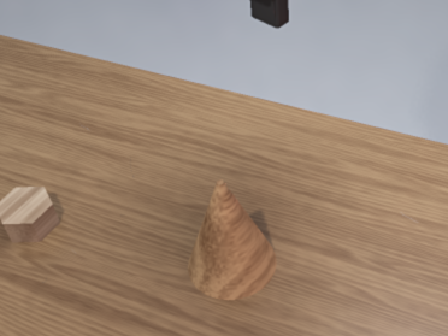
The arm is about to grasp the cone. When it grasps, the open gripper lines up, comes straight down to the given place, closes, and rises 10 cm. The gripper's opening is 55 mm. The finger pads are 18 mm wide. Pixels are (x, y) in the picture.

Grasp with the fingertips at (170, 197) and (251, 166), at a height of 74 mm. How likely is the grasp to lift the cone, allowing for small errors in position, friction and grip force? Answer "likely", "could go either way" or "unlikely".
could go either way
